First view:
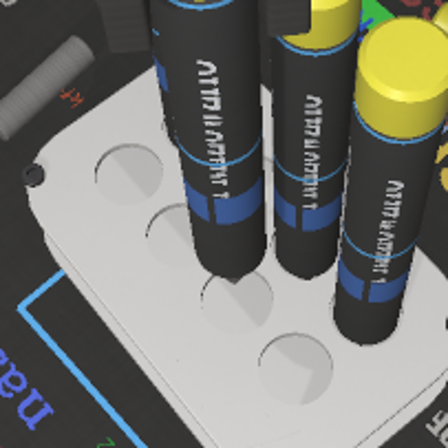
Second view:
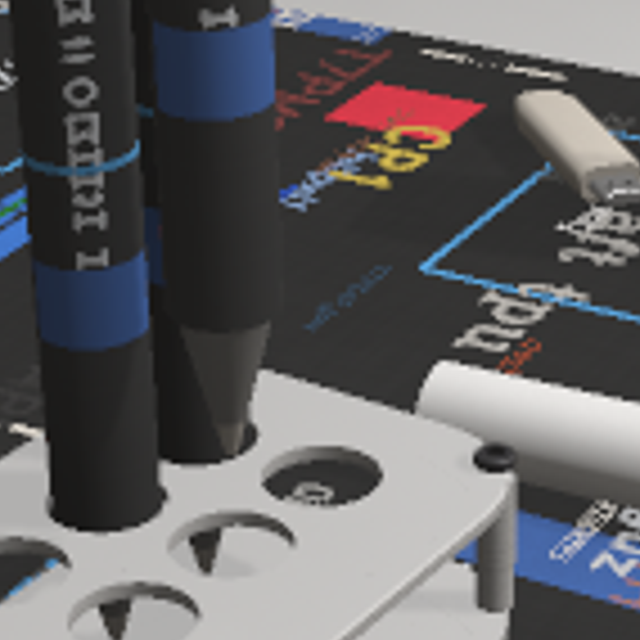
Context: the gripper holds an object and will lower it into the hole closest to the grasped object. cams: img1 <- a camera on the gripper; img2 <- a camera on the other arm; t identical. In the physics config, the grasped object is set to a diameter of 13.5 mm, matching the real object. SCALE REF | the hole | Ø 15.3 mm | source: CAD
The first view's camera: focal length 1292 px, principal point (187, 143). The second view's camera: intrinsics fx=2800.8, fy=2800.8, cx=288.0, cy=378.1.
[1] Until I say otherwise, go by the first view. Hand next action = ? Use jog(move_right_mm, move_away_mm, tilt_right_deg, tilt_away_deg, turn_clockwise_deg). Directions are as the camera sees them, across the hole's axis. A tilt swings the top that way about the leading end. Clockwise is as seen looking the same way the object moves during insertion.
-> jog(0.2, 0.6, 0, 0, 0)
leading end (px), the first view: (234, 281)
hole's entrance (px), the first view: (236, 299)
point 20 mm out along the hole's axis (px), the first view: (233, 265)
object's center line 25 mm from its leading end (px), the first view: (229, 233)
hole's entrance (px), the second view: (231, 544)
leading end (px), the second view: (231, 453)
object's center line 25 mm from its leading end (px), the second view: (222, 261)
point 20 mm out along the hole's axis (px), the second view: (223, 397)
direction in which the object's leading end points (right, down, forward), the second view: [0.03, 0.88, 0.47]
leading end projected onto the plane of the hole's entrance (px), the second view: (236, 543)
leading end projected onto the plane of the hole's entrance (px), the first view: (236, 302)
